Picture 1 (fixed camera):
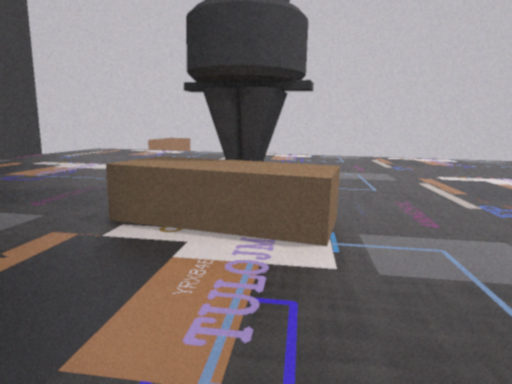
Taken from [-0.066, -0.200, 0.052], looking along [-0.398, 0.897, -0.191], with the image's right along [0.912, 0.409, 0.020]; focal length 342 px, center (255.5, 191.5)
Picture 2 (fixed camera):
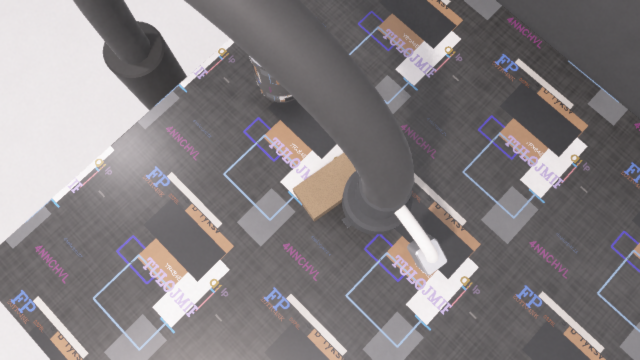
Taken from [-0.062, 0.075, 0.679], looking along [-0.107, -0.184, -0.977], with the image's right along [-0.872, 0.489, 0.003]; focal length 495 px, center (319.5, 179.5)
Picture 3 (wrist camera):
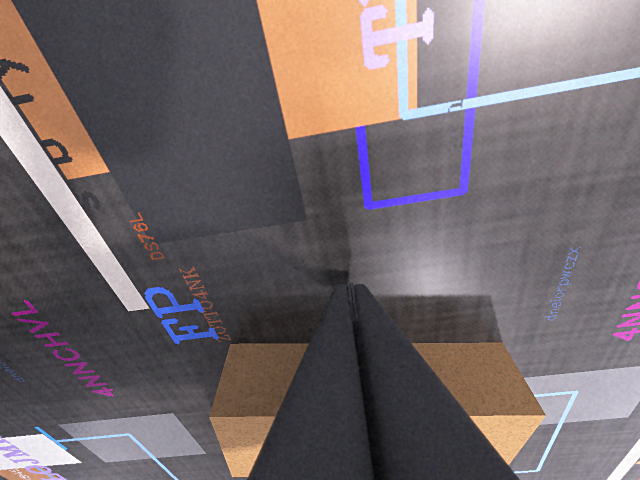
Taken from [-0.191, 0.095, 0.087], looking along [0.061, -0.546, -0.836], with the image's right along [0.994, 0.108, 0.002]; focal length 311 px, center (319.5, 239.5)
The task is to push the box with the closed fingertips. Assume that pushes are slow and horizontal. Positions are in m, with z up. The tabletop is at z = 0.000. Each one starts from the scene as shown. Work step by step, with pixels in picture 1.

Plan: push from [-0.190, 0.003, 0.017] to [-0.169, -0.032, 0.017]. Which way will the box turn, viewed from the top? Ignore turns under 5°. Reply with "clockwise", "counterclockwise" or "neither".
Center of mass: [226, 192]
Path: [211, 175] to [211, 185]
Looking along the push, its line passes 0.009 m right of the center of mass.
Pushing on the right turns it counterclockwise.
Answer: counterclockwise

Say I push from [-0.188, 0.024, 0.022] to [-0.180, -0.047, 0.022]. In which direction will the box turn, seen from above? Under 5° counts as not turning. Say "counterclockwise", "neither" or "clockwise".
Center of mass: [226, 192]
Path: [228, 166] to [179, 179]
Looking along the push, its line passes 0.025 m right of the center of mass.
Pushing on the right turns it counterclockwise.
Answer: counterclockwise

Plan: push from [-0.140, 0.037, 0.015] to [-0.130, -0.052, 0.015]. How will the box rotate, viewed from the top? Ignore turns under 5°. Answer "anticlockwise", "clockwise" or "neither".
Center of mass: [226, 192]
Path: [296, 178] to [260, 204]
Looking along the push, its line passes 0.025 m left of the center of mass.
Pushing on the left turns it clockwise.
Answer: clockwise

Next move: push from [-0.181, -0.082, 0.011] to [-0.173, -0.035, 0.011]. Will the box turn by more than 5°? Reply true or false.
Center of mass: [226, 192]
Path: [132, 211] to [202, 195]
Looking along the push, its line passes 0.018 m left of the center of mass.
Pushing on the left turns it clockwise.
Answer: true

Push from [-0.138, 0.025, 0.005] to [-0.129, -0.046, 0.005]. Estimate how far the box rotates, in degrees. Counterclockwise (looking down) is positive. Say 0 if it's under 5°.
Center of mass: [226, 192]
Path: [293, 194] to [264, 219]
Looking along the push, its line passes 0.025 m left of the center of mass.
Pushing on the left turns it clockwise.
Answer: -41

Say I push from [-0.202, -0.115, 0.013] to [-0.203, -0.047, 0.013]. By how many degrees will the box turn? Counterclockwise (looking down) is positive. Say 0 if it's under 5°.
Center of mass: [226, 192]
Path: [32, 219] to [146, 191]
Looking along the push, its line passes 0.047 m left of the center of mass.
Pushing on the left turns it clockwise.
Answer: -23
